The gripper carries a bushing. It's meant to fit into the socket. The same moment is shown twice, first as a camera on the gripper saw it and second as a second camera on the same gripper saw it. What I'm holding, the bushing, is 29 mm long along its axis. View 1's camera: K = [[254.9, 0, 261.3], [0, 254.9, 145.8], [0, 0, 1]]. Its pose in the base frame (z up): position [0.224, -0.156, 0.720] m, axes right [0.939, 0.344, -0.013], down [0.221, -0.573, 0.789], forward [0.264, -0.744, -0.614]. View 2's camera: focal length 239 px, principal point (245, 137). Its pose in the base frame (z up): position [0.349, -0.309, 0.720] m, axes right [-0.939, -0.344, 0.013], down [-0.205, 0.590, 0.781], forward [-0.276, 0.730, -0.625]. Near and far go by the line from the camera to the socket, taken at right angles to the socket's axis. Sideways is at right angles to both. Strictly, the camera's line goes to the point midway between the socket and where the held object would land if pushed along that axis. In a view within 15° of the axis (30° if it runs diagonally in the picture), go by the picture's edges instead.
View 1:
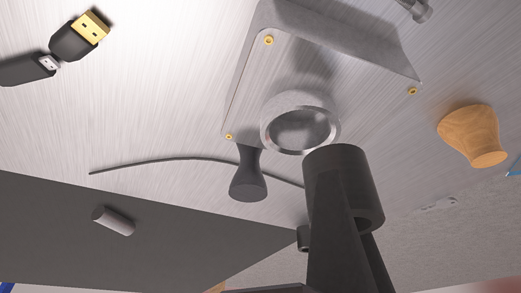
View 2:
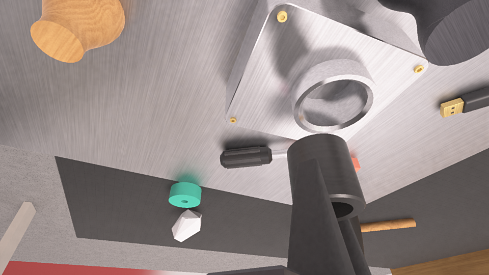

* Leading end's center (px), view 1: (333, 162)
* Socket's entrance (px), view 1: (300, 134)
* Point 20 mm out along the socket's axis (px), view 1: (303, 167)
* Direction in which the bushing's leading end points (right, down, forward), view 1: [-0.01, -0.79, 0.61]
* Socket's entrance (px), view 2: (334, 108)
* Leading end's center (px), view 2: (316, 152)
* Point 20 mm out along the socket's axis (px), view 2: (345, 139)
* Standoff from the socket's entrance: 21.9 mm
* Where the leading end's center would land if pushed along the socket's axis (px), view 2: (308, 118)
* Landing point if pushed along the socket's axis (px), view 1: (326, 126)
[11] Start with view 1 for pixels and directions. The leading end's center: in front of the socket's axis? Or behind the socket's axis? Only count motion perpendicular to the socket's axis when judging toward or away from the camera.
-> In front
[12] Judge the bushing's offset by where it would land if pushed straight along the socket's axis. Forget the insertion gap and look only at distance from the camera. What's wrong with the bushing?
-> Too close to the camera.
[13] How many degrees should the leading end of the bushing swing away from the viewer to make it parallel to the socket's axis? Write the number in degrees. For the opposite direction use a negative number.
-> 0
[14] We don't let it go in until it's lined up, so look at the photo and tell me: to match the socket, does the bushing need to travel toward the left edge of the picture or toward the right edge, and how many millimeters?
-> Toward the left edge, 13.4 mm
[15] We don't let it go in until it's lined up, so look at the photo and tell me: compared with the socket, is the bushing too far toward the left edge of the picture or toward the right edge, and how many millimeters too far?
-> Toward the right edge, 13.4 mm
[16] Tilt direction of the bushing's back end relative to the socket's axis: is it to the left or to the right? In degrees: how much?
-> Right, 1°
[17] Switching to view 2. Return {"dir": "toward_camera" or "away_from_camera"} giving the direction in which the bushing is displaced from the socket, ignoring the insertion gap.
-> {"dir": "away_from_camera"}
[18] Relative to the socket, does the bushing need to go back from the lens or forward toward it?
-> Forward toward the lens, 1.4 mm.
